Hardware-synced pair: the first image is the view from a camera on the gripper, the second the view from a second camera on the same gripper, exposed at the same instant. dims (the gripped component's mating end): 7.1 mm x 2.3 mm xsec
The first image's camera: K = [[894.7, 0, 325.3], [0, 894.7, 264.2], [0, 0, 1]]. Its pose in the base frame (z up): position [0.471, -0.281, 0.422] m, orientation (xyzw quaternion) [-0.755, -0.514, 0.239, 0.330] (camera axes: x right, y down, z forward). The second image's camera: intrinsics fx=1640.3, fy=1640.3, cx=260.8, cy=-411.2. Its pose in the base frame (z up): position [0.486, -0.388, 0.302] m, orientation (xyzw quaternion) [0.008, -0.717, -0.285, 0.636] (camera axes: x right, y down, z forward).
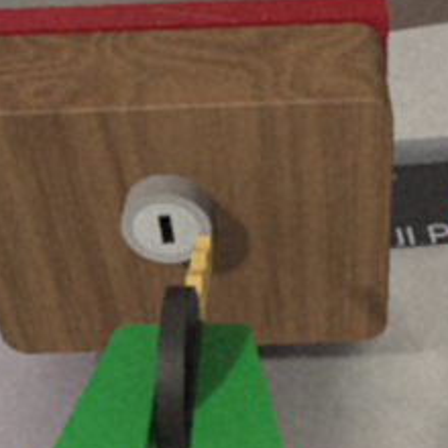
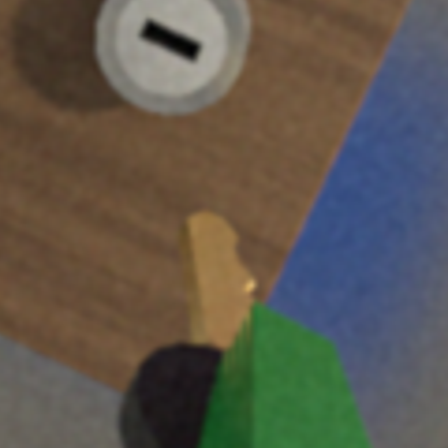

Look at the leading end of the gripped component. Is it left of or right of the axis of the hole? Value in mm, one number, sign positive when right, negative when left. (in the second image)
9.5
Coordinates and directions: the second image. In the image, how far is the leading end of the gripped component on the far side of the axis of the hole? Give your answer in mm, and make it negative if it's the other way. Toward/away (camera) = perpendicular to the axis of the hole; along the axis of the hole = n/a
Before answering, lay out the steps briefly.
The second image: tip at (210, 224), hole at (170, 40)
The first image: tip at (205, 240), hole at (166, 229)
Let g be the gap along the axis, d the offset away from the second image's camera, and s the offset to the right in the second image
s ≈ 9.5 mm
In the second image it looks 16.4 mm out along the axis: 0.34 g + 0.94 d - 0.07 s = 16.4
In the first image it looks 0.8 mm out along the axis: 0.65 g - 0.32 d - 0.69 s = 0.8
Solving: g = 17.2 mm, d = 11.9 mm
Answer: 11.9
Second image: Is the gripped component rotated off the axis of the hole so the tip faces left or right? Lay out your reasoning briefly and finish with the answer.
Tip at (210, 224)
20 mm back along its center line: (230, 334)
If it were straight, that would be at (191, 318)
The difference has a component of 41.9 px right
At about 10.63 px/mm, that's 41.9 / 10.63 = 3.9 mm
Its tail end leans asin(3.9 / 20) = 11° that way, so its tip points left
Answer: Left
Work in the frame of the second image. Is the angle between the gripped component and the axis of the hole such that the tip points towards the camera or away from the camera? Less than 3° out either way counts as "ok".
ok
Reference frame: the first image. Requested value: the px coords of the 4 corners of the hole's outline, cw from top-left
(156, 215), (170, 214), (175, 243), (162, 244)
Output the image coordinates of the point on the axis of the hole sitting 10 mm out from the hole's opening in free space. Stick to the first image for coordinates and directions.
(161, 263)
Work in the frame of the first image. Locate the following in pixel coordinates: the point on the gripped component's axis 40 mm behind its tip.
(179, 381)
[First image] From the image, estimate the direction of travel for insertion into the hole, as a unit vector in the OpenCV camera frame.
[-0.03, -0.67, 0.74]
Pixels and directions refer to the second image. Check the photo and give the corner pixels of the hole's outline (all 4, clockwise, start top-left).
(146, 16), (204, 43), (194, 63), (137, 36)
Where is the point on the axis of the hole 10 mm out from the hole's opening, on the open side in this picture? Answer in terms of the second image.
(160, 70)
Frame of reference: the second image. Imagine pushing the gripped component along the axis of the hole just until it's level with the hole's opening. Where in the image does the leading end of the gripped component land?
(223, 158)
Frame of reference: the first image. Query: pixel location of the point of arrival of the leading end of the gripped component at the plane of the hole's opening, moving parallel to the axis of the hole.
(211, 181)
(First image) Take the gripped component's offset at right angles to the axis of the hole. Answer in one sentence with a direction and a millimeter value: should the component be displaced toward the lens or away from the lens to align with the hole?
It should be displaced 13.4 mm away from the lens.
